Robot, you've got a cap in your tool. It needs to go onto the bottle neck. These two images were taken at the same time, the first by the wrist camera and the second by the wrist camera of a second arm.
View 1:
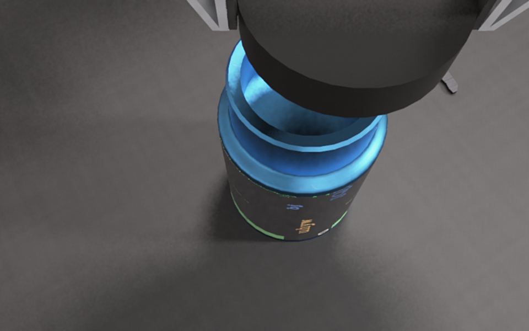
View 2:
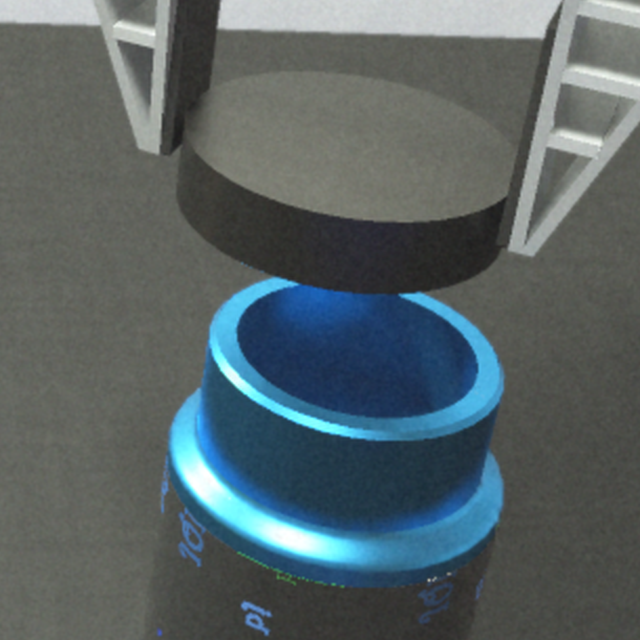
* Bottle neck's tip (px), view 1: (308, 74)
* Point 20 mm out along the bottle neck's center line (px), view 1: (315, 30)
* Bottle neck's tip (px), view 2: (356, 346)
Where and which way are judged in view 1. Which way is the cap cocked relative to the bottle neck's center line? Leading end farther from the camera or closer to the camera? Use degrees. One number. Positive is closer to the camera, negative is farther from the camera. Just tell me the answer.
0.0
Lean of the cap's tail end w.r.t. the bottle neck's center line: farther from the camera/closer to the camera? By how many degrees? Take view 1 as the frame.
0.0°
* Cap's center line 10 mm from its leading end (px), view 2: (347, 154)
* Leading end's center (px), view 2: (338, 209)
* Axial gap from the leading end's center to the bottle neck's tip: 23.8 mm
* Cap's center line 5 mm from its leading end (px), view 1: (350, 9)
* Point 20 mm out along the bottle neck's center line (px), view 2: (376, 244)
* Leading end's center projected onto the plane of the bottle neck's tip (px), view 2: (316, 331)
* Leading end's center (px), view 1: (346, 23)
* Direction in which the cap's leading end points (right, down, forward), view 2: [-0.08, 0.88, 0.47]
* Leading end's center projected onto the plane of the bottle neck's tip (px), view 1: (333, 77)
